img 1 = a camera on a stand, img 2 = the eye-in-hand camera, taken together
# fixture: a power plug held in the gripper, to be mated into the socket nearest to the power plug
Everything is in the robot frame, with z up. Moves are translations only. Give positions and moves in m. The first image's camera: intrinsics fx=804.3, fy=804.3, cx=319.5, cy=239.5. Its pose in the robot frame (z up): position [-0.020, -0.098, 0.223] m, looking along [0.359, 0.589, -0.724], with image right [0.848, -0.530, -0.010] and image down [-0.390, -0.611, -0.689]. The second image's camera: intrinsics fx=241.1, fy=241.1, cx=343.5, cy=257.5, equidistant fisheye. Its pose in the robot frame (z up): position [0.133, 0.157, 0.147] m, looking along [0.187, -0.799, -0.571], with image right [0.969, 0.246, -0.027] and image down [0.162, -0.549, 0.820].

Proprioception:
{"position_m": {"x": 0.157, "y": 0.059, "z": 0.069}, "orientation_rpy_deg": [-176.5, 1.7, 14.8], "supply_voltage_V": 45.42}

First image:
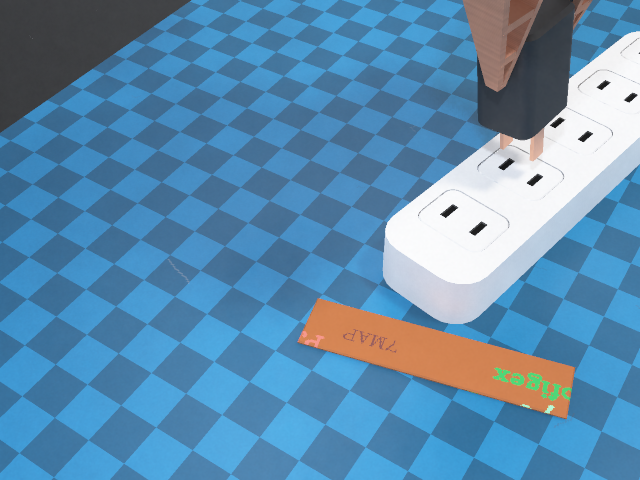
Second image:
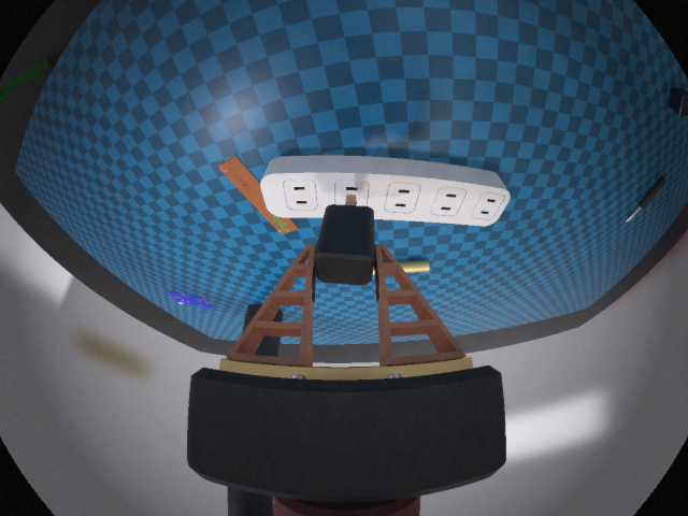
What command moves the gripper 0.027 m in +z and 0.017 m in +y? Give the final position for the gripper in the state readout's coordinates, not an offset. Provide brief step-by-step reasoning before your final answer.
Now at {"x": 0.157, "y": 0.059, "z": 0.069}
Move by {"x": 0.000, "y": 0.017, "z": 0.027}
x: 0.157 + 0.000 = 0.157
y: 0.059 + 0.017 = 0.076
z: 0.069 + 0.027 = 0.096
Final answer: {"x": 0.157, "y": 0.076, "z": 0.096}

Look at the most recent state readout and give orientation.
[-176.5, 1.7, 14.8]
